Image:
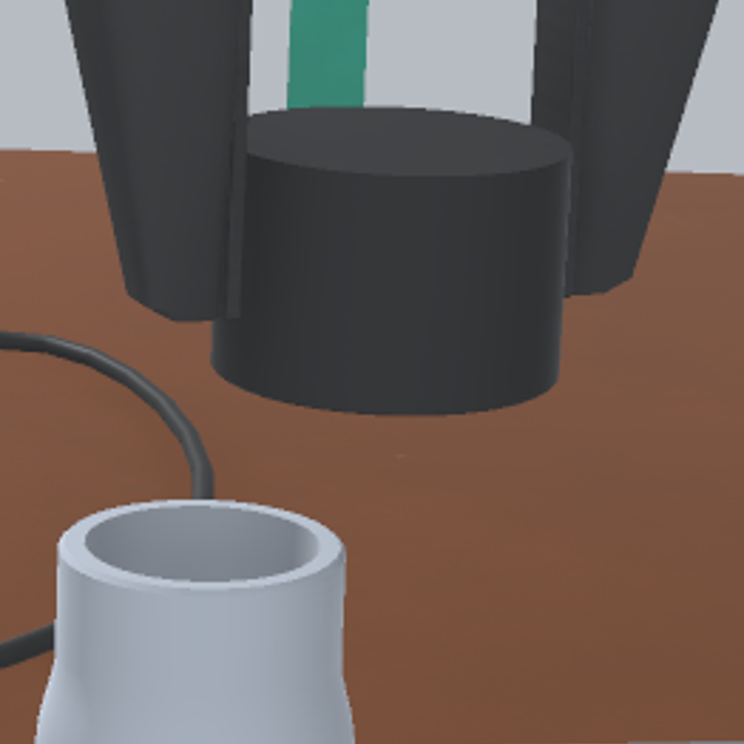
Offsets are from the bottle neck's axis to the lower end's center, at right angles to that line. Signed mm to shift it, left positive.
18.2 mm

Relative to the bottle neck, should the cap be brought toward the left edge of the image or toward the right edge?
It should be brought toward the left edge.

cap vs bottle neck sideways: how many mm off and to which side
18.2 mm, right
